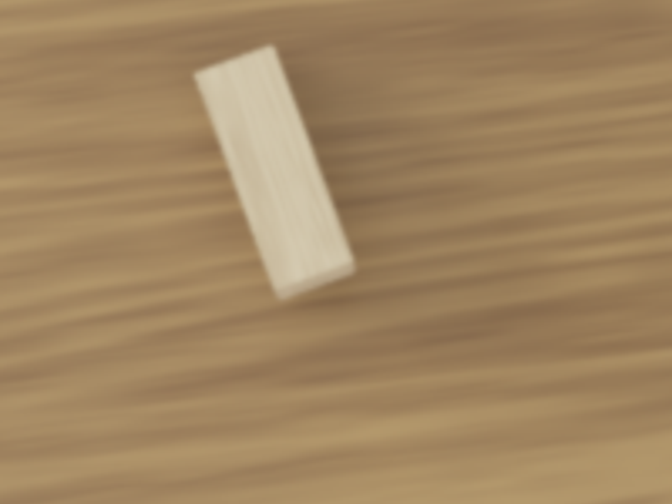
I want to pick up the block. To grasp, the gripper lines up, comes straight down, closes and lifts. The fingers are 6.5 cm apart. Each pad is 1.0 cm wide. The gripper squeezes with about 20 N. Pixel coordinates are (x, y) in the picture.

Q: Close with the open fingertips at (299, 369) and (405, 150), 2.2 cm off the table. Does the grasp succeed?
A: No
